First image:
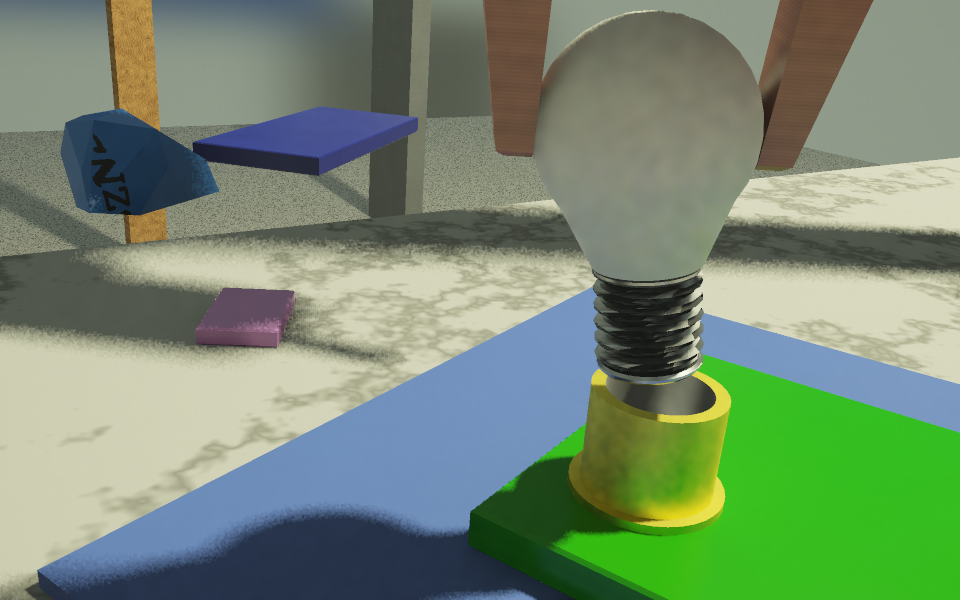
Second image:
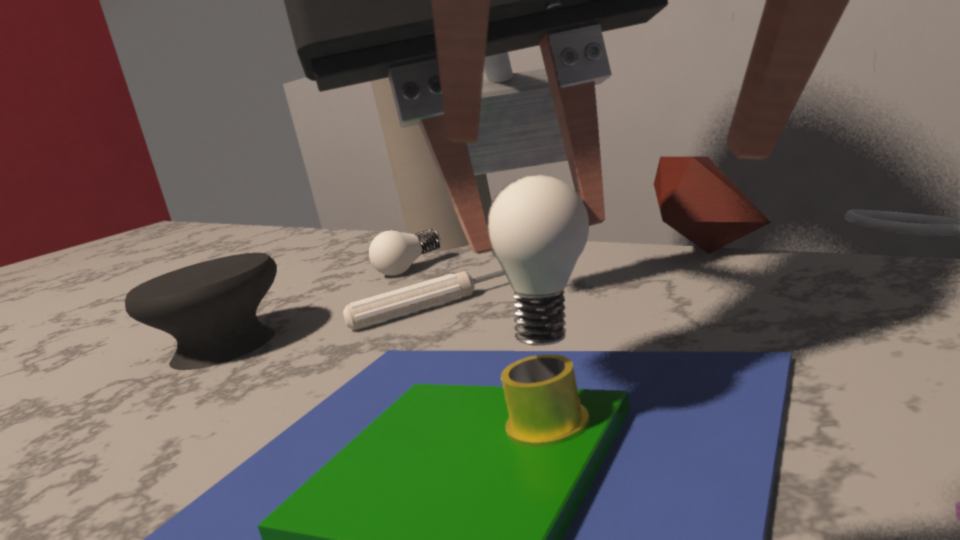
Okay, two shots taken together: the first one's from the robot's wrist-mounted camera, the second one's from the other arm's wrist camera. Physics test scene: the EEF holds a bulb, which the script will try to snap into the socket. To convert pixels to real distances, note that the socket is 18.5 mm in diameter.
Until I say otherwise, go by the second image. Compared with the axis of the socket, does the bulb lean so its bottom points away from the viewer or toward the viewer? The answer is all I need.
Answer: toward
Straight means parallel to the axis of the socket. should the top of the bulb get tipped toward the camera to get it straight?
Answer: yes
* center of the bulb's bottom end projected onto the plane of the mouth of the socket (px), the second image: x=544, y=358
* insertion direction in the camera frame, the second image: [0.20, 0.95, 0.25]
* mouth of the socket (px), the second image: x=536, y=369
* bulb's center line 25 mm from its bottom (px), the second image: x=538, y=263
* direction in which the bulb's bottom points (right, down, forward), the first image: [0.09, 0.93, 0.36]
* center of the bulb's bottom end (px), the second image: x=540, y=337
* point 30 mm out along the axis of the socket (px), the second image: x=519, y=282
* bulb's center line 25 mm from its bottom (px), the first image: x=645, y=210
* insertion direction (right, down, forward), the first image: [-0.07, 0.93, 0.36]
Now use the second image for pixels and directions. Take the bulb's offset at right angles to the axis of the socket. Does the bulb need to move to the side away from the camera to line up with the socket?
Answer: No
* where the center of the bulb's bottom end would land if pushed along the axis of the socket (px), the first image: x=642, y=406
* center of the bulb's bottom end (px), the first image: x=648, y=362
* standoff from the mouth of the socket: 8 mm
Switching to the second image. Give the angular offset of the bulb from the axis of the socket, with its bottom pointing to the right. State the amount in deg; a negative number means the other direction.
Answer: -8.8
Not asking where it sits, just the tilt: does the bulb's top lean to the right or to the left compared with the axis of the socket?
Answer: right
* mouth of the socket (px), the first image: x=660, y=389
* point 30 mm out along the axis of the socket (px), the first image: x=687, y=217
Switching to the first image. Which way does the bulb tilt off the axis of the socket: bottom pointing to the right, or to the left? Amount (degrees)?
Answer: 8.6° right
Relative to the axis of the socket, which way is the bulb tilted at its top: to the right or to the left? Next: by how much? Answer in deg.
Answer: 8.6° left
